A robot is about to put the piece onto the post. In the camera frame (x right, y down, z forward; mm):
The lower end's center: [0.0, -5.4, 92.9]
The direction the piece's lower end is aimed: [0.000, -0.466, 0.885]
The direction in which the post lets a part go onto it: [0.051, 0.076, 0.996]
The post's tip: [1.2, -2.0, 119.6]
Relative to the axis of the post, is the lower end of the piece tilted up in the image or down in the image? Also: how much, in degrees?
Up, 32°
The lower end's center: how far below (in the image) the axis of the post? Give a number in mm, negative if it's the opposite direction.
-1.3
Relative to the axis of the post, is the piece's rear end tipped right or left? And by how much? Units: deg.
Right, 2°
